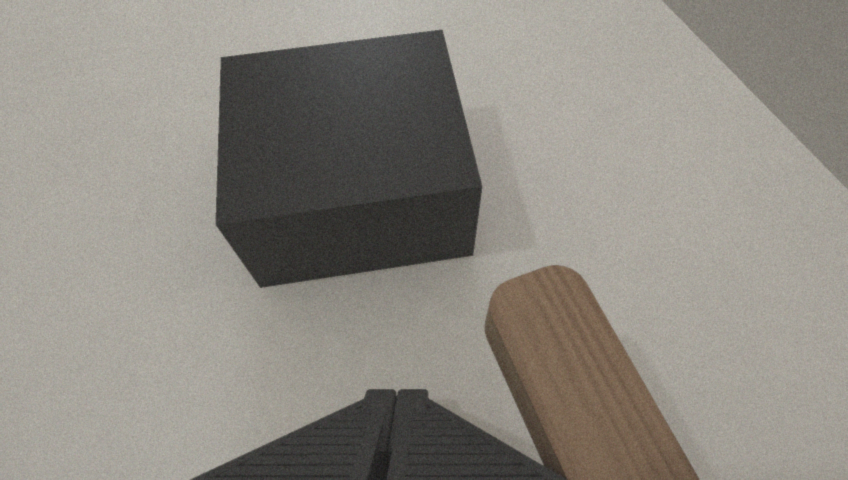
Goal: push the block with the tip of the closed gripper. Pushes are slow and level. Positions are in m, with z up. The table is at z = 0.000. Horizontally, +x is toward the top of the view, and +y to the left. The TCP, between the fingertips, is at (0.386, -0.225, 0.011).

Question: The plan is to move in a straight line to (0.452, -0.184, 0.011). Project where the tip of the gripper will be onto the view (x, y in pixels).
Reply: (276, 212)

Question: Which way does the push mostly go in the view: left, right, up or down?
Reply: up

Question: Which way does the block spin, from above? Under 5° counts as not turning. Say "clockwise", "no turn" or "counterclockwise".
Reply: clockwise

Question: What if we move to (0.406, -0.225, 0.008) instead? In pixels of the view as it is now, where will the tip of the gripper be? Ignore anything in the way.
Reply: (399, 349)
